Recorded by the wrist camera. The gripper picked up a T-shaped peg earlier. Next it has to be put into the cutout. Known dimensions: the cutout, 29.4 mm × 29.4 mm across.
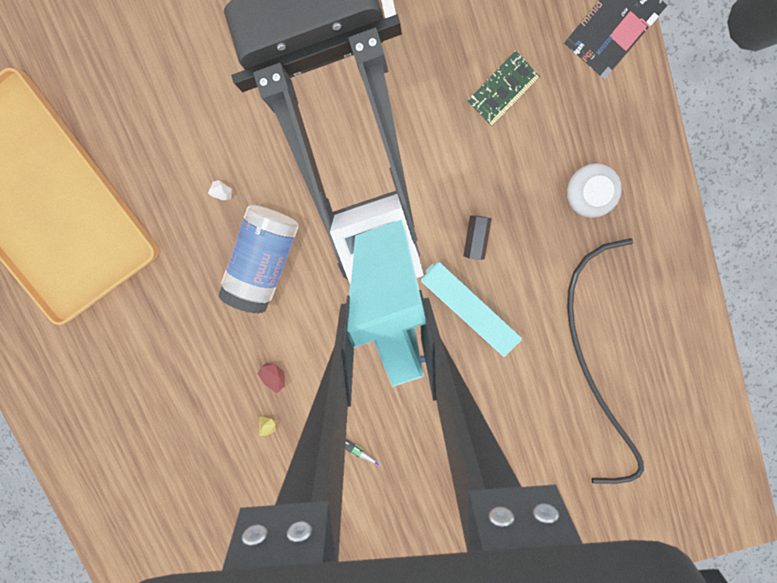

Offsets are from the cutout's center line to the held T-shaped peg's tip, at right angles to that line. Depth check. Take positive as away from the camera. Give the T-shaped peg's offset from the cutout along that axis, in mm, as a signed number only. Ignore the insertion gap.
-5

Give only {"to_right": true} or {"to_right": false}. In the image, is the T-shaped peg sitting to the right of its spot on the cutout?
{"to_right": true}
